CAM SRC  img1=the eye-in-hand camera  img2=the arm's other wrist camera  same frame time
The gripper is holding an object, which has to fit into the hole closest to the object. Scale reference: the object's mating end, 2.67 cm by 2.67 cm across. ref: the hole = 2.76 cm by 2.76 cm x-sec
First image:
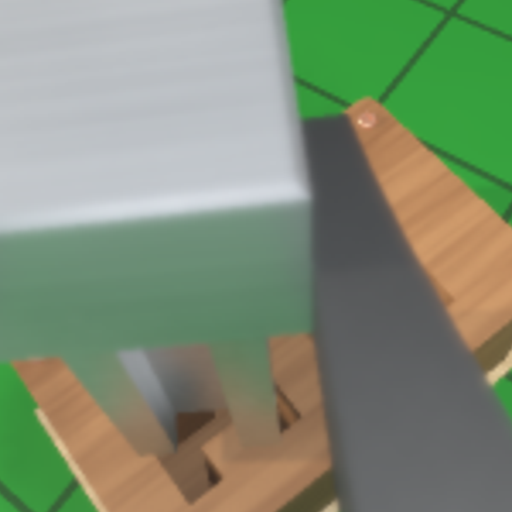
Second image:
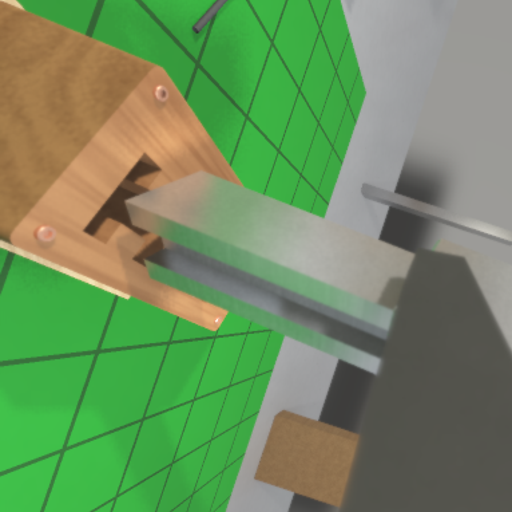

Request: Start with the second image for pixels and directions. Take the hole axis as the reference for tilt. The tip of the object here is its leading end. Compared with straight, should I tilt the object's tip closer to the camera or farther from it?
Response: Closer to the camera.

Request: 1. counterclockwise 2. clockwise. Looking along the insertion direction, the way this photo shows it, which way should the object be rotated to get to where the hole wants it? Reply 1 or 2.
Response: 1

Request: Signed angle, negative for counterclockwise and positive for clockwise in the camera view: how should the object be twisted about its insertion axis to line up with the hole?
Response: -33°

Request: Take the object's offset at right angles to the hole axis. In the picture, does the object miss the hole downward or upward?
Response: It misses upward in the picture.

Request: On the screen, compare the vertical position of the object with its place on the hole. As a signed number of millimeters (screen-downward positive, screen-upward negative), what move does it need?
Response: +1.1 mm

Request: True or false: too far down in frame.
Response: False

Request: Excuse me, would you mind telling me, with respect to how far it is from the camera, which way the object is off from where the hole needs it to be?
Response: Too far from the camera
